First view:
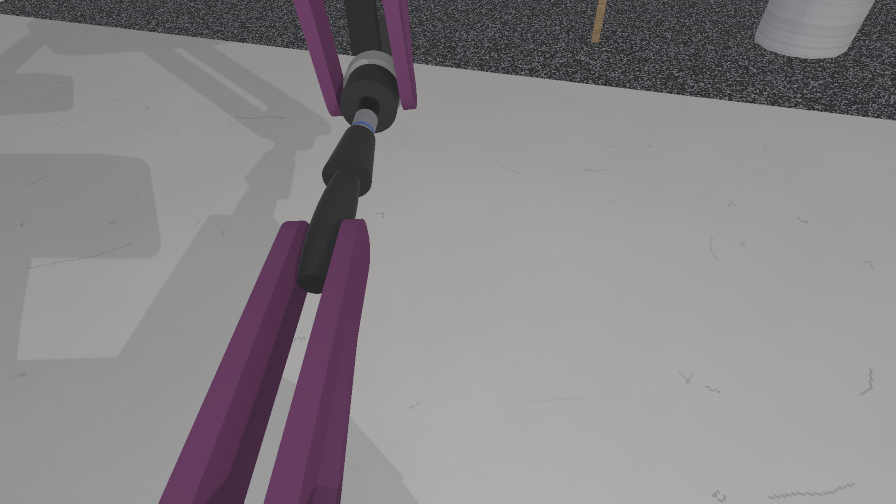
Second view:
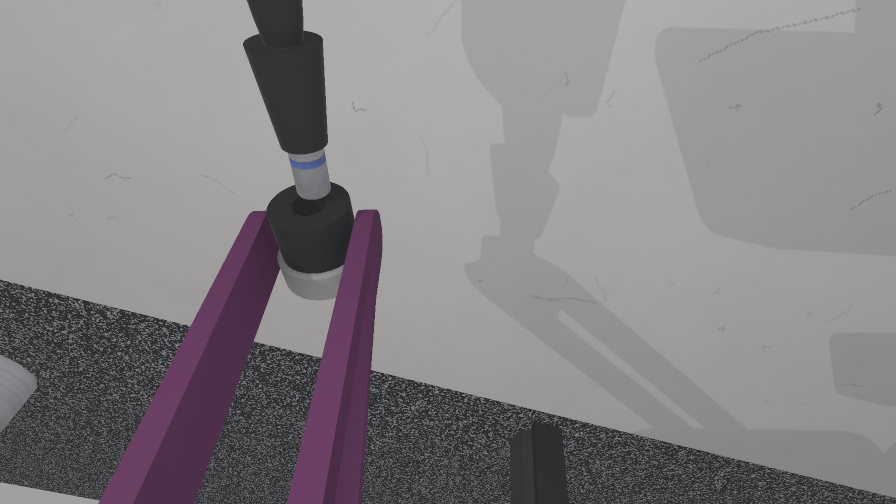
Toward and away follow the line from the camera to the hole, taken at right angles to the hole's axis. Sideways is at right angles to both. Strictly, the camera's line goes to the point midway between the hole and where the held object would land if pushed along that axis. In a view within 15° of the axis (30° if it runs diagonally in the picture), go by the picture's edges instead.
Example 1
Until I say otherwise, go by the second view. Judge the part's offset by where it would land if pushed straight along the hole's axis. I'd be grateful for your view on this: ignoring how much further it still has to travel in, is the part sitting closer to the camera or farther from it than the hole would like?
farther
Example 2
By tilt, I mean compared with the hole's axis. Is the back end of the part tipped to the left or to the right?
right
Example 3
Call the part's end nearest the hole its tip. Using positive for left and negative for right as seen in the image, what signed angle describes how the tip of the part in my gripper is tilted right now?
3°
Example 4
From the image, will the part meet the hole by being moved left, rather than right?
Yes
